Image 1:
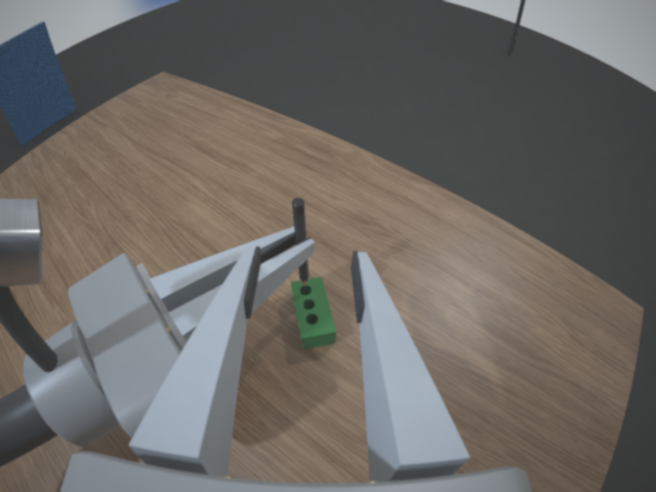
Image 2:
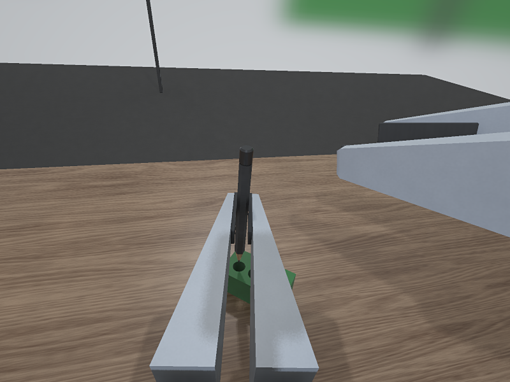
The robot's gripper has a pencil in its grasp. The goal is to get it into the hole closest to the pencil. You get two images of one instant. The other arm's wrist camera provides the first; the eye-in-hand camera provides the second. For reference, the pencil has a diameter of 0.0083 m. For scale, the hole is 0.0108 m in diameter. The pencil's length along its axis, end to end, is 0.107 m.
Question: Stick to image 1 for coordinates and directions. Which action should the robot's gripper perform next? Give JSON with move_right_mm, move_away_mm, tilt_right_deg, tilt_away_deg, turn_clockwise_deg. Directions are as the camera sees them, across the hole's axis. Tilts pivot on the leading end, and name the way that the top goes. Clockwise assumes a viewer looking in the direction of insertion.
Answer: {"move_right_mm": 0.2, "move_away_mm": -0.3, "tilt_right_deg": 0, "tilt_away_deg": 2, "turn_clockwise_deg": 0}
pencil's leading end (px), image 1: [305, 286]
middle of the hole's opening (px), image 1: [305, 290]
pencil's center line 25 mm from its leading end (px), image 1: [303, 271]
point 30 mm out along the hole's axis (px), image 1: [304, 271]
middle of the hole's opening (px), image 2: [239, 266]
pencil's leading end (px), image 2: [238, 261]
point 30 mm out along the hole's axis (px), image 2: [240, 242]
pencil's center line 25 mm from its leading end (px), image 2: [240, 241]
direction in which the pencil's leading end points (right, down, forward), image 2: [-0.08, 0.80, 0.59]
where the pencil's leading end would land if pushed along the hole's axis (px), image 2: [238, 266]
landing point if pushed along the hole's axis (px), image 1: [305, 290]
